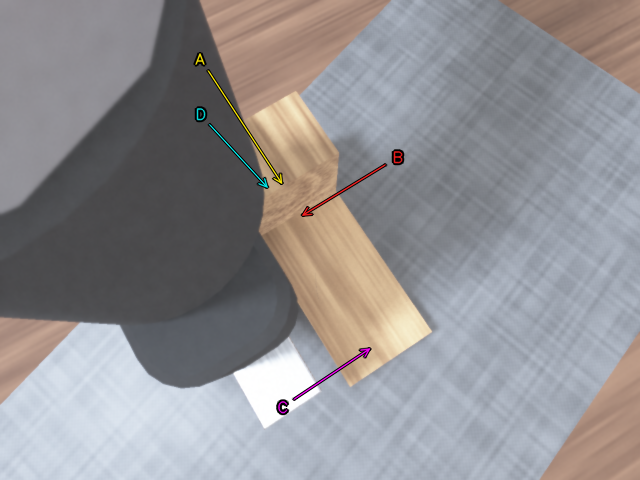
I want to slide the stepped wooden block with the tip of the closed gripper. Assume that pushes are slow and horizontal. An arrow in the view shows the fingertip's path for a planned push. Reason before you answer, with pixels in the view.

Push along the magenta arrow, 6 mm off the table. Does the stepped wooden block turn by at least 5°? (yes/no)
Center of mass: [300, 216]
Path: [294, 399] to [369, 349]
Looking along the push, its line passes 67 mm right of the center of mass.
Pushing on the right turns it counterclockwise.
Answer: yes
